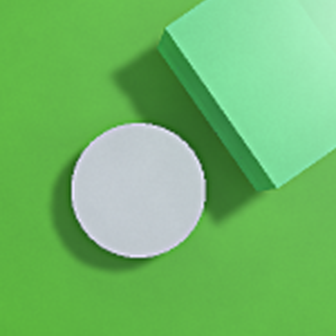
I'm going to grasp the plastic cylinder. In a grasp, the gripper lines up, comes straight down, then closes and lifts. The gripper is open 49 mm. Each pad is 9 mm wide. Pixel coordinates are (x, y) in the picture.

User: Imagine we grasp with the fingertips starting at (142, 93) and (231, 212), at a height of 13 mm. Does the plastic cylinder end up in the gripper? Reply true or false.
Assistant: false
